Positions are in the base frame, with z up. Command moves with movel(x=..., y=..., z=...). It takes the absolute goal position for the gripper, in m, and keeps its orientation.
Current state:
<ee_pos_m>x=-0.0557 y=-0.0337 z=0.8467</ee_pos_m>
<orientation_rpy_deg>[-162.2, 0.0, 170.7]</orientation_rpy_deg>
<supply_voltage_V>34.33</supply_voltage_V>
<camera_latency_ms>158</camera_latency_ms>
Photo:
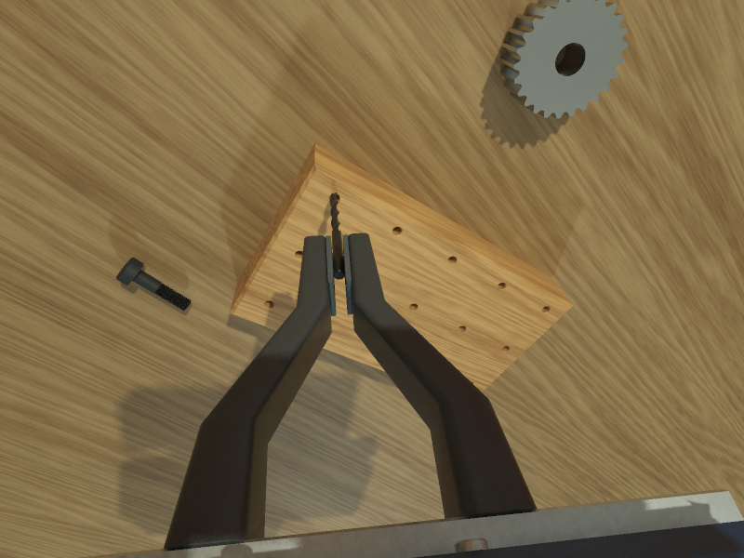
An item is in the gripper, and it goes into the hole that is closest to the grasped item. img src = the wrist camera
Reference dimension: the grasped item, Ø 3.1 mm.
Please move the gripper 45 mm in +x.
movel(x=-0.0107, y=-0.0337, z=0.8467)
